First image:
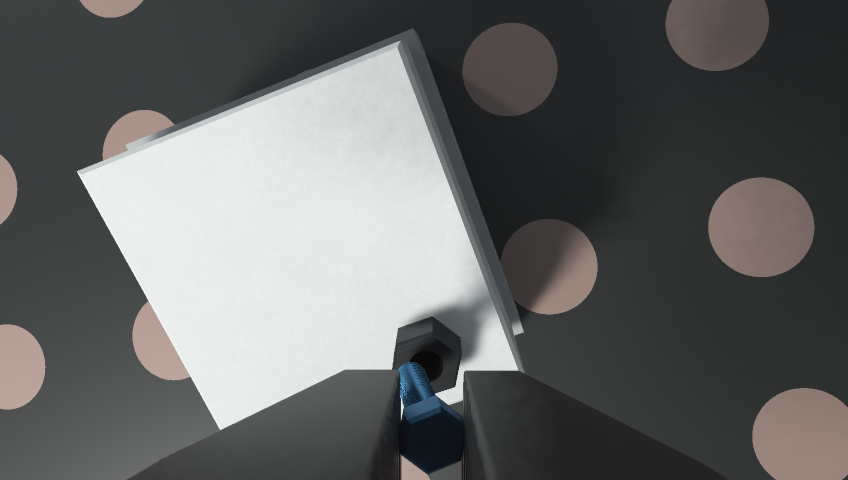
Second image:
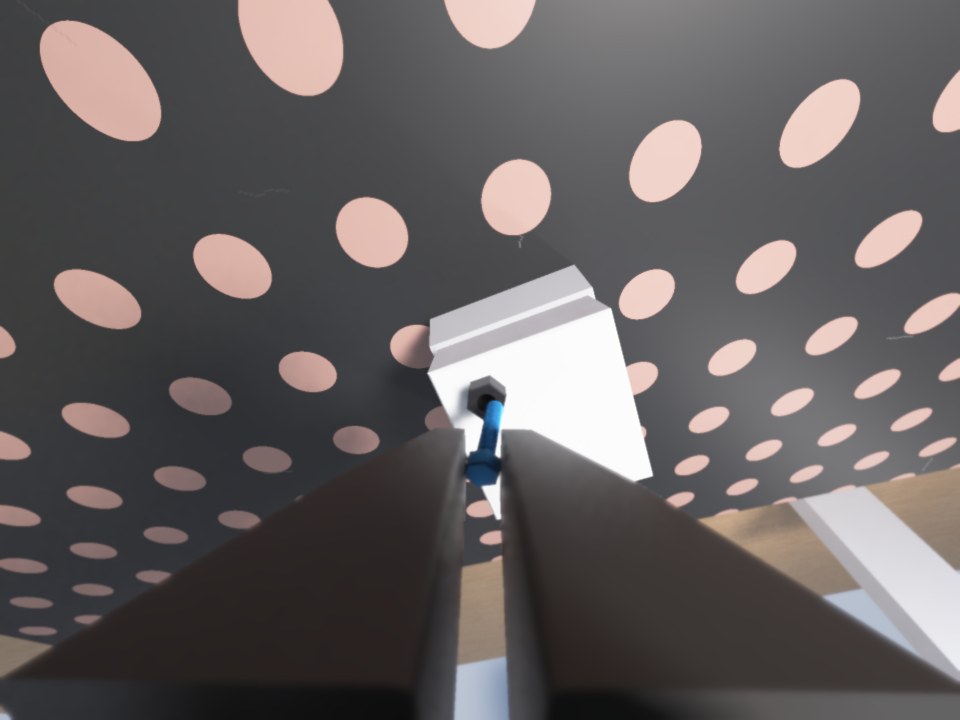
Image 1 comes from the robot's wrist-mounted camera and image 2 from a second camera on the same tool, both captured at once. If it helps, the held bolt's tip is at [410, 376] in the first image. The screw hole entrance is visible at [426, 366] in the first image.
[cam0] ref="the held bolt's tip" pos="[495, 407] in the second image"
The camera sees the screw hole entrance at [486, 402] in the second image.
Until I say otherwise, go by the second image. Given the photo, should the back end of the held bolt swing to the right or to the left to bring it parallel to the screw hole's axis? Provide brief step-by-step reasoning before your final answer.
Tip at [495, 407]
20 mm back along its center line: [484, 460]
If it were straight, that would be at [497, 448]
The difference has a component of 14.0 px to the left
At about 4.27 px/mm, that's 14.0 / 4.27 = 3.3 mm
Its back end leans asin(3.3 / 20) = 9° that way, so its tip points to the right
=> Right
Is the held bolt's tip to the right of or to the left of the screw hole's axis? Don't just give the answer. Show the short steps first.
Tip at [495, 407], screw hole at [486, 402]
Gap along the axis ≈ 3.0 mm
Pushed straight in, it lands at [494, 402]
Its miss has a component of 8.3 px to the right
Scale that way ≈ 3.39 px/mm
Offset = 8.3 / 3.39 = 2.4 mm
=> Right
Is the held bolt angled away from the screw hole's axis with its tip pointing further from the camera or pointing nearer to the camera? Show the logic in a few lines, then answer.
Tip at [495, 407]
20 mm back along its center line: [484, 460]
If it were straight, that would be at [497, 448]
The difference has a component of 12.2 px further from the camera
At about 3.58 px/mm, that's 12.2 / 3.58 = 3.4 mm
Its back end leans asin(3.4 / 20) = 10° that way, so its tip points nearer to the camera
=> Nearer
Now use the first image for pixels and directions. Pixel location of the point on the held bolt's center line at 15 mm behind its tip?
[423, 411]
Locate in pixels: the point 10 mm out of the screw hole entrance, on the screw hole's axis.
[425, 398]
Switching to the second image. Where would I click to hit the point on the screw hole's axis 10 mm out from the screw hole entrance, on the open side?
[486, 420]
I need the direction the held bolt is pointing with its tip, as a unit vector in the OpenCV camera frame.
[0.17, -0.51, 0.85]
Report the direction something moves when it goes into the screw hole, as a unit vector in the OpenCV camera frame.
[0.01, -0.35, 0.94]
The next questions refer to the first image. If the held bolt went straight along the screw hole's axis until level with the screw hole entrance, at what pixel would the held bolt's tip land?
[411, 367]
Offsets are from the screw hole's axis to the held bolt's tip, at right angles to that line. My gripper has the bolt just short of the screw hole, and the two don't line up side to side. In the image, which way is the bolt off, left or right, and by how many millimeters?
Left, 2.4 mm
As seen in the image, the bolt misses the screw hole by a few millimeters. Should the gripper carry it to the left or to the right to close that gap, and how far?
To the right, 2.4 mm
